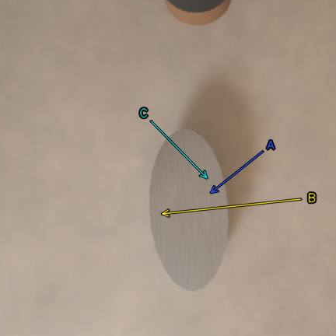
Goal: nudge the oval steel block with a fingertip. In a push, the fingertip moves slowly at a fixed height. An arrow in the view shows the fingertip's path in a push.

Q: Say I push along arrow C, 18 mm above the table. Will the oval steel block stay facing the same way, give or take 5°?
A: No.
